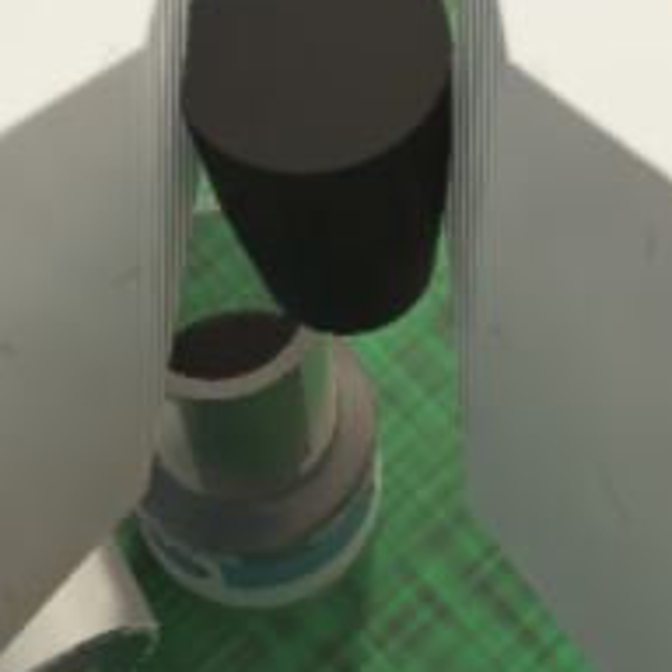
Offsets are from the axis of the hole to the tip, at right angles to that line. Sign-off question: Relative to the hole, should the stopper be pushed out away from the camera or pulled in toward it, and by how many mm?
Out away from the camera, 9.2 mm

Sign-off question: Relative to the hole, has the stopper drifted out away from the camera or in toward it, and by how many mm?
In toward the camera, 9.2 mm

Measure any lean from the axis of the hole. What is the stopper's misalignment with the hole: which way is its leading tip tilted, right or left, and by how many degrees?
Right, 3.0 degrees

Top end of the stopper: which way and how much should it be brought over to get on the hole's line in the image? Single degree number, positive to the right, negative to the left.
3.0°

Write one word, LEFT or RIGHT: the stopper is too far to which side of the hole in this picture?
RIGHT

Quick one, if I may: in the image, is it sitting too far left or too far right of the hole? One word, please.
right
